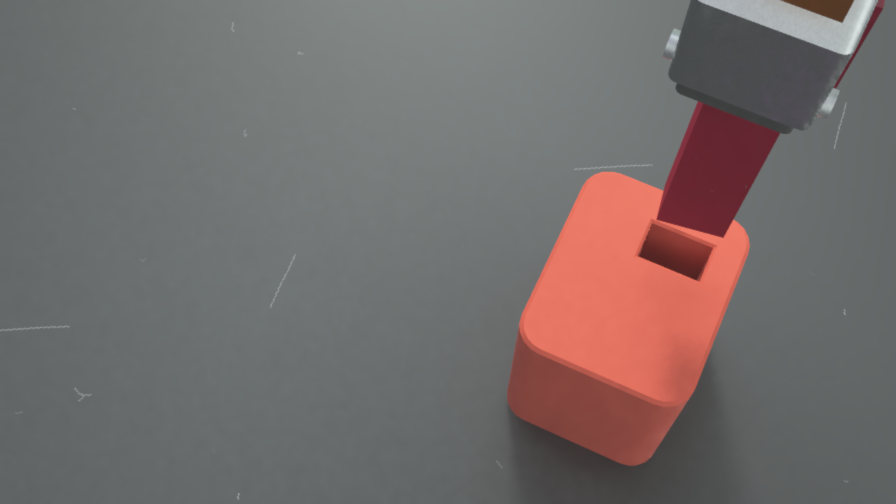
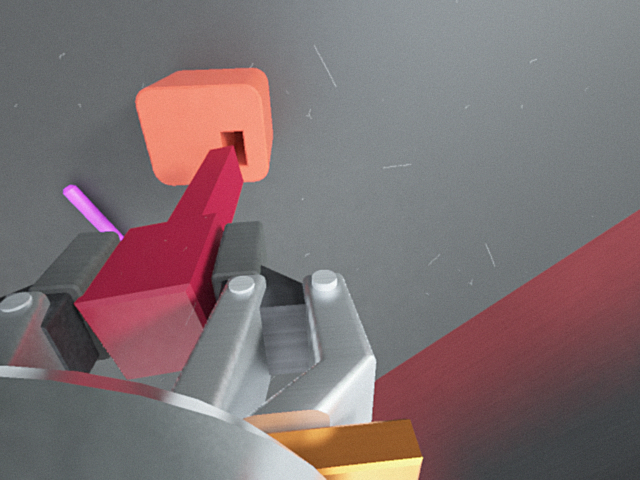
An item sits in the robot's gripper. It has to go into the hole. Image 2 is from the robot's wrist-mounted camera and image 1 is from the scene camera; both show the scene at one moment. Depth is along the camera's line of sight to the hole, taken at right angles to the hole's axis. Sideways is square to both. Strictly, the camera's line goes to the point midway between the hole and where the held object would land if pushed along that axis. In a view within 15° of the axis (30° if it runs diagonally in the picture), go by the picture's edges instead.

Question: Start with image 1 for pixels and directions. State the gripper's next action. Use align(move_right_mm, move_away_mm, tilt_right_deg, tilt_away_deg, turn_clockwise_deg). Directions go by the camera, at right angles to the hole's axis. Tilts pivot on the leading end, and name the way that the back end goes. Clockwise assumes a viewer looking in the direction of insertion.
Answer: align(0.0, 0.0, 0, 0, 8)
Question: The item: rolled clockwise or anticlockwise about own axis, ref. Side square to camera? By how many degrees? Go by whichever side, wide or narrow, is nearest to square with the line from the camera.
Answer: Anticlockwise, 10.0°
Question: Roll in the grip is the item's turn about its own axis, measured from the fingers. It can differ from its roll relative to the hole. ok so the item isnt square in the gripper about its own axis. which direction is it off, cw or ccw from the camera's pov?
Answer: ccw
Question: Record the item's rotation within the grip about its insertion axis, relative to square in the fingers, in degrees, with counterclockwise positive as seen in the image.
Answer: +8.3°
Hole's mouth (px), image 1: (676, 250)
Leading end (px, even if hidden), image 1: (693, 212)
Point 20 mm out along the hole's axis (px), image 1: (691, 215)
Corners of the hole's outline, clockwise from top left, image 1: (652, 221), (713, 246), (700, 280), (637, 255)
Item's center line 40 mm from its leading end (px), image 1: (732, 126)
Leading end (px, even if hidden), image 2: (227, 164)
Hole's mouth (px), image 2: (233, 149)
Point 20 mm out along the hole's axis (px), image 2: (228, 163)
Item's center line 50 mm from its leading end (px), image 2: (204, 220)
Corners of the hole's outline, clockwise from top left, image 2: (219, 132), (242, 131), (247, 165), (225, 166)
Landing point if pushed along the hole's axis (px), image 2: (233, 149)
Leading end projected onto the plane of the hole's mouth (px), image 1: (676, 250)
